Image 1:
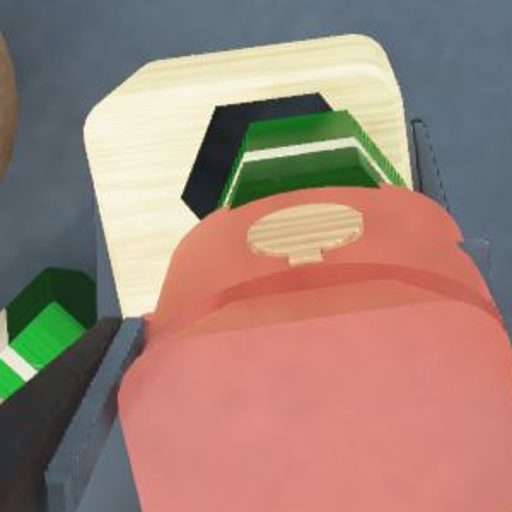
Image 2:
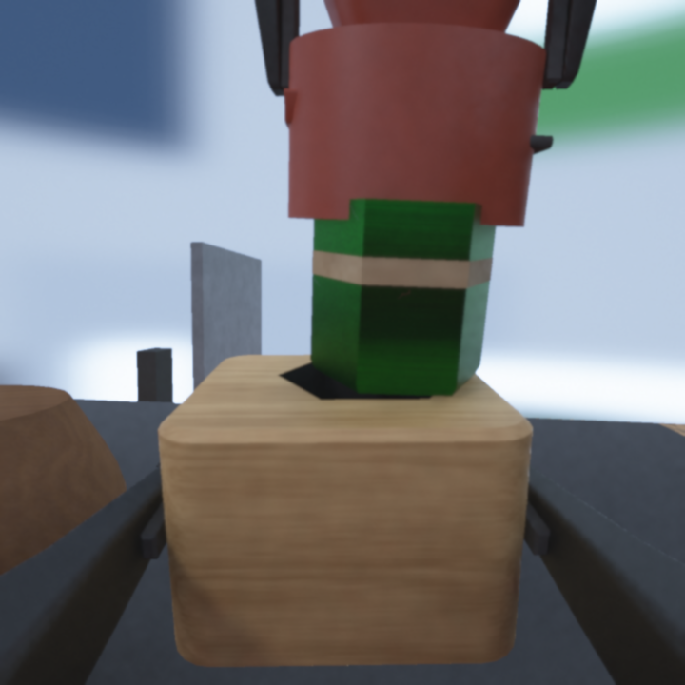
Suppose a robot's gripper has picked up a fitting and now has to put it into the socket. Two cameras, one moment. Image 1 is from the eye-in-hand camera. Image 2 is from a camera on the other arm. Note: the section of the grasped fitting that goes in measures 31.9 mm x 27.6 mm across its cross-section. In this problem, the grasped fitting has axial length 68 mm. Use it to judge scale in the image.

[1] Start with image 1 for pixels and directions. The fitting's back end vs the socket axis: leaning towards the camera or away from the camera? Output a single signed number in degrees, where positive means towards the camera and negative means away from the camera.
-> -2
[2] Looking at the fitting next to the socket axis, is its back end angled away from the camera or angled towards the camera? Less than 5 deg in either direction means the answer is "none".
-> none
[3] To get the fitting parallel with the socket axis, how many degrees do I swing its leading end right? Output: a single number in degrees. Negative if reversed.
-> 3
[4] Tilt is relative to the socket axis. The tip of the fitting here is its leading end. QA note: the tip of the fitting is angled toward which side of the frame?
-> Left
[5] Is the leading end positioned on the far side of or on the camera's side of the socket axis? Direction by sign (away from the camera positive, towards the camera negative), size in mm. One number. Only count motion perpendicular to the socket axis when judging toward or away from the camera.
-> 0.2
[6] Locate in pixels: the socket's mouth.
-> (280,184)
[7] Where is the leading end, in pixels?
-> (310,191)
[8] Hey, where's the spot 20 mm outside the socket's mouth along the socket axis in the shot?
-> (273,227)
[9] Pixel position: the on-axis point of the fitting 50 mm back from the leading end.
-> (320,346)
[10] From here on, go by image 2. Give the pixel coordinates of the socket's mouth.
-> (368,374)
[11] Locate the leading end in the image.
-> (395,370)
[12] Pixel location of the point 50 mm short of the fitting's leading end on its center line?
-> (415,76)
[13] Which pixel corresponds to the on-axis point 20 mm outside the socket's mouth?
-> (369,268)
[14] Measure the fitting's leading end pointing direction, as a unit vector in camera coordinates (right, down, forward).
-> [-0.04, 0.97, 0.24]
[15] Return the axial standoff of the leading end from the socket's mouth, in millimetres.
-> 1.2 mm
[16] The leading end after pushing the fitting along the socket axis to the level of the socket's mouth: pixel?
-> (395,376)
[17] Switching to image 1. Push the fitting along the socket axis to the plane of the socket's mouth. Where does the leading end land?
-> (310,189)
